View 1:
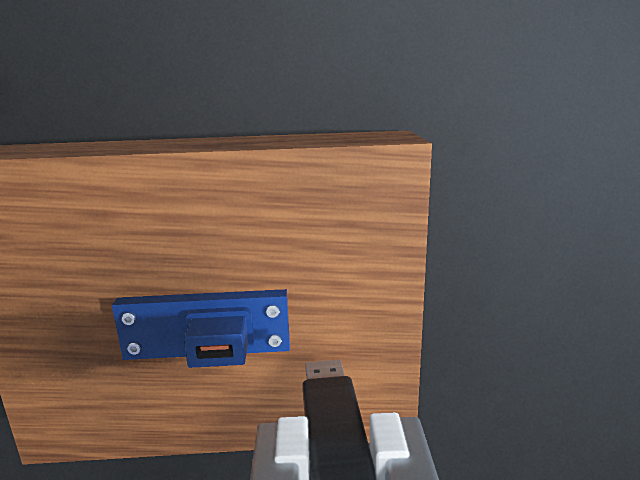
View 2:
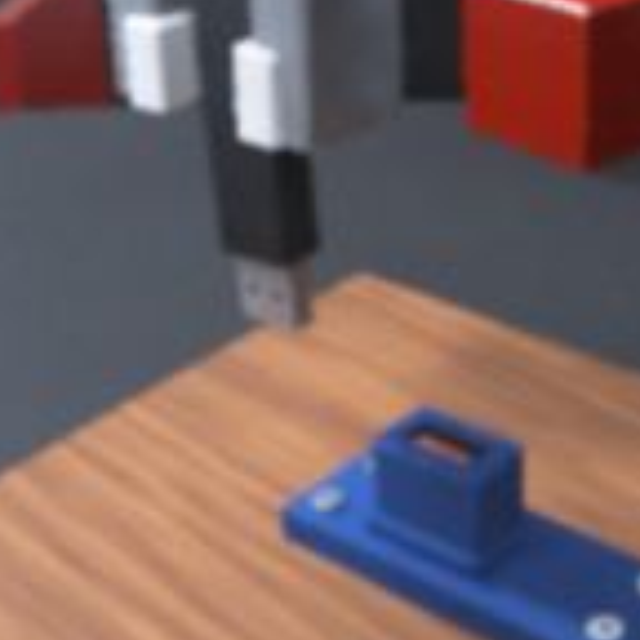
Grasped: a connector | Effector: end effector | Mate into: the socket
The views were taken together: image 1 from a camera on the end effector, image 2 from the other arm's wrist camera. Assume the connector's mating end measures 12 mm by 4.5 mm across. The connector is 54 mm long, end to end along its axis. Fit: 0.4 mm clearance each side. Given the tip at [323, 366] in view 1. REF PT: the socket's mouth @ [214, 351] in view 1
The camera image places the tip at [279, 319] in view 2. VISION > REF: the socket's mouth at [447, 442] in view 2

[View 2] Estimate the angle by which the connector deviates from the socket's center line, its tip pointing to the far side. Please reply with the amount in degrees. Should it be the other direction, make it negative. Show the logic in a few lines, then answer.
If it were straight, the connector would be seen about 62° from end-on
It's seen about 64° from end-on
Its rear end leans 64 - 62 = 2° to the far side, so its tip points to the near side
Final answer: -2
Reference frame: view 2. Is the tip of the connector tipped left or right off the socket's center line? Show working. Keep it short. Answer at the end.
Tip at [279, 319]
50 mm back along its center line: [243, 17]
If it were straight, that would be at [253, 20]
The difference has a component of 10.7 px left
At about 6.83 px/mm, that's 10.7 / 6.83 = 1.6 mm
Its rear end leans asin(1.6 / 50) = 2° that way, so its tip points right
Final answer: right
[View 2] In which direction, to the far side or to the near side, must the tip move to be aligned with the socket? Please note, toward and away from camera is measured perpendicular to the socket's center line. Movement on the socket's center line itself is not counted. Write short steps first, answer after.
View 2: tip at [279, 319], socket at [447, 442]
View 1: tip at [323, 366], socket at [214, 351]
Let g be the gap along the axis, d the offset away from view 2's camera, and s the offset to the right in view 2
s ≈ -24.5 mm
In view 2 it looks 20.8 mm out along the axis: 0.84 g + 0.54 d + 0.04 s = 20.8
In view 1 it looks 36.3 mm across the axis (right is positive): 0.89 d - 0.46 s = 36.3
Solving: g = 7.8 mm, d = 28.1 mm
Final answer: near side
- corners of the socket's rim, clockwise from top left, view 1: [195, 346], [232, 344], [233, 357], [196, 359]
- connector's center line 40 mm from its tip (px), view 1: [339, 456]
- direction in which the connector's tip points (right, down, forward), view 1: [-0.10, -0.35, 0.93]
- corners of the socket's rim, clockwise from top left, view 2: [403, 436], [426, 421], [492, 449], [470, 464]
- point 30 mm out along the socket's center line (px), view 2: [441, 259]
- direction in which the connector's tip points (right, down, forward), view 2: [0.05, 0.83, 0.56]
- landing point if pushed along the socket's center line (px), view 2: [283, 359]
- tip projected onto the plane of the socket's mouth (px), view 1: [321, 353]
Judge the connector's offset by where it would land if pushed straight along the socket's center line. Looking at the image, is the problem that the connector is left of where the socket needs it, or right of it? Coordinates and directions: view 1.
It's right of it.
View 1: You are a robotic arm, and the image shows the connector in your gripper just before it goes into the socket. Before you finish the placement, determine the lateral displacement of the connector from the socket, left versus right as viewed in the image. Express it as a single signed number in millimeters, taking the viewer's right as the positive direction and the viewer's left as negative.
+37.3 mm
